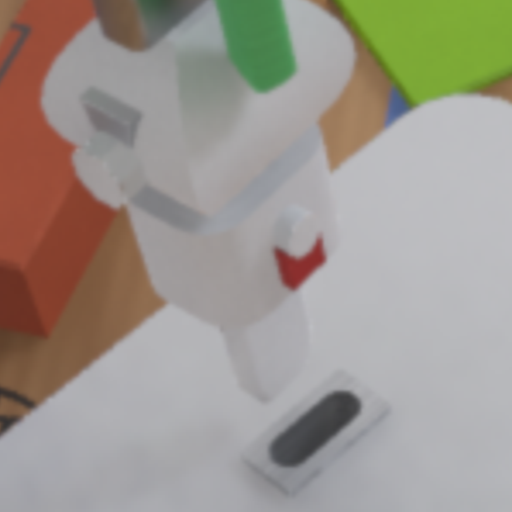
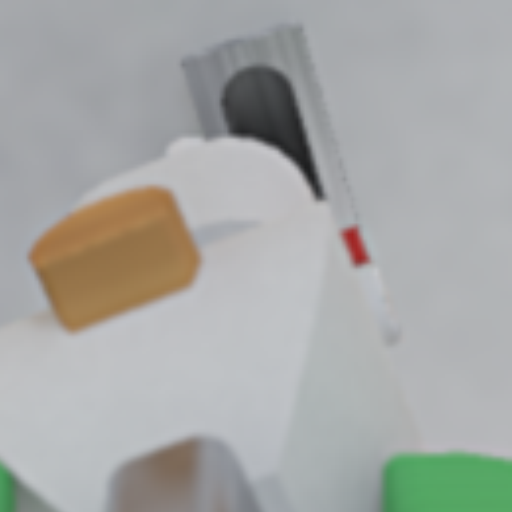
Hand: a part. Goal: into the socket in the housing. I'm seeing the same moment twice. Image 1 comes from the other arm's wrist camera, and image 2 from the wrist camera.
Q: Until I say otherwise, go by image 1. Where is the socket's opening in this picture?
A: (315, 428)
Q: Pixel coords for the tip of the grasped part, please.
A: (281, 380)
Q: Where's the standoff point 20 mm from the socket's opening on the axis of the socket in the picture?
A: (284, 294)
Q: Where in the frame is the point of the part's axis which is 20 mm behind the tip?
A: (242, 237)
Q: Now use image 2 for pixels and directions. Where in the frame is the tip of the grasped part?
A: (213, 196)
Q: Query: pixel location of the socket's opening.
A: (274, 156)
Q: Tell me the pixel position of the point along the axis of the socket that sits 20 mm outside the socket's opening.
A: (302, 272)
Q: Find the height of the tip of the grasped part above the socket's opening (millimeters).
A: 4.1
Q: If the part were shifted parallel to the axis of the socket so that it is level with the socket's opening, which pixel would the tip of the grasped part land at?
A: (209, 175)
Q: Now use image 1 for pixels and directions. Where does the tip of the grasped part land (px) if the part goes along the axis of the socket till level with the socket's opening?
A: (287, 407)
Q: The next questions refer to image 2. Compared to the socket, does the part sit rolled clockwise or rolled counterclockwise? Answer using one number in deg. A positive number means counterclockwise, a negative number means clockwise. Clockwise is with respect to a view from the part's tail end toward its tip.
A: 5.2
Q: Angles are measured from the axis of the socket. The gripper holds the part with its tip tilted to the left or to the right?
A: The tip is tilted to the right.
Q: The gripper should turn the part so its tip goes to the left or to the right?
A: So the tip goes to the left.
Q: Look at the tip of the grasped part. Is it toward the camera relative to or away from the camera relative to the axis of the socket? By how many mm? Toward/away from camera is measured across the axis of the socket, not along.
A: 0.4 mm away
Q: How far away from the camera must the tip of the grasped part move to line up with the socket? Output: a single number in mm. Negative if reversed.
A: -0.4
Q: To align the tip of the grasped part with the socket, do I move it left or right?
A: right
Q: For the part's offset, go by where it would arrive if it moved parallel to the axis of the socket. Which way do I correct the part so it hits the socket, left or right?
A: right
